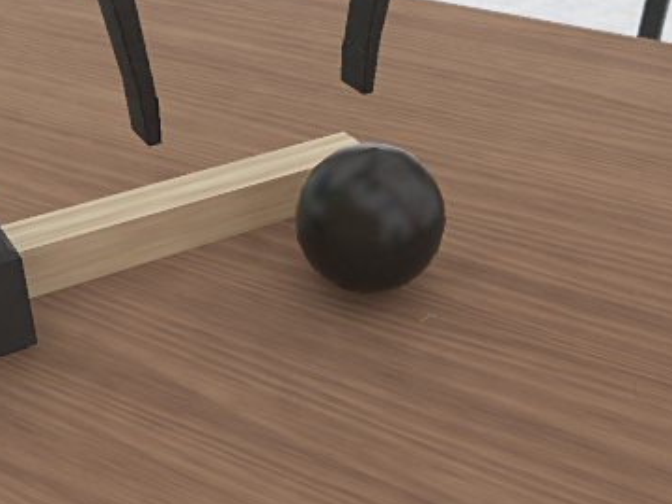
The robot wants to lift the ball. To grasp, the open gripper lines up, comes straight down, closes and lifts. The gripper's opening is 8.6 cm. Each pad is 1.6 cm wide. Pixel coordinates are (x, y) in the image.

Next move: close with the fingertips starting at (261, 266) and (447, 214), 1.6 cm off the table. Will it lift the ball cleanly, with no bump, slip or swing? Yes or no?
Yes
